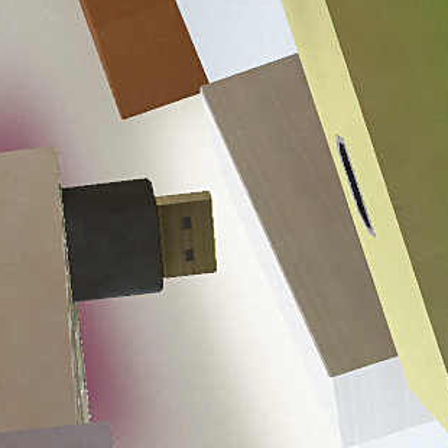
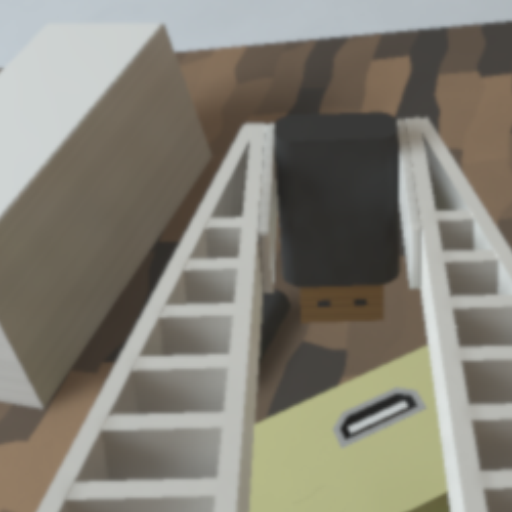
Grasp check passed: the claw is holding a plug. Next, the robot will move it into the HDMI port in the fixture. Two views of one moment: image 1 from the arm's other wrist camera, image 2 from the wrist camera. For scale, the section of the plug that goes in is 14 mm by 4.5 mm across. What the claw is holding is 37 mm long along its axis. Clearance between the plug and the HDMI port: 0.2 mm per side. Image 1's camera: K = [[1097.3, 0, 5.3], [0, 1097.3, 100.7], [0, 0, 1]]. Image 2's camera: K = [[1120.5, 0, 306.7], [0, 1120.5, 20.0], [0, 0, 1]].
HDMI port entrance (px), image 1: (353, 184)
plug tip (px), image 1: (212, 228)
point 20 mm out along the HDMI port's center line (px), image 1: (232, 225)
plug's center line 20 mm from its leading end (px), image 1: (89, 243)
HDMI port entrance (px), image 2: (377, 413)
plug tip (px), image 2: (342, 314)
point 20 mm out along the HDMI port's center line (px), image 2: (352, 335)
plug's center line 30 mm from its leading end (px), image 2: (337, 166)
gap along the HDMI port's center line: 23.0 mm
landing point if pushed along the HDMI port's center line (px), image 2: (370, 404)
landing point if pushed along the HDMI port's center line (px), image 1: (349, 182)
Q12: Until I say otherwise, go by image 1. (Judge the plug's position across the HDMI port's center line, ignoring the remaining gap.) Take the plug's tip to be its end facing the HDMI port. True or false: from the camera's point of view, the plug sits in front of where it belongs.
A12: False
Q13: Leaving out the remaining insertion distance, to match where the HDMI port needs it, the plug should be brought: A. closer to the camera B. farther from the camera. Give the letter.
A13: A
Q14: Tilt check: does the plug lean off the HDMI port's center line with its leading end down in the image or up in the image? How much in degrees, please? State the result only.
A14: down, 11.9°
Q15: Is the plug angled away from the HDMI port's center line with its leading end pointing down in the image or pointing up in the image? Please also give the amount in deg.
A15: down, 11.9°
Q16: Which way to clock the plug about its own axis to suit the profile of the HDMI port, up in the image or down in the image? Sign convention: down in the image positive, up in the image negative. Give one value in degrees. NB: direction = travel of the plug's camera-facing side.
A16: -19.1
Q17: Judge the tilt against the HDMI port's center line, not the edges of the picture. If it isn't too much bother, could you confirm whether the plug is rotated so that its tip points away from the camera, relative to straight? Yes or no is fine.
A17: Yes
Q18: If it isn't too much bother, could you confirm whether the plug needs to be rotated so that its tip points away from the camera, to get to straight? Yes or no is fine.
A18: No
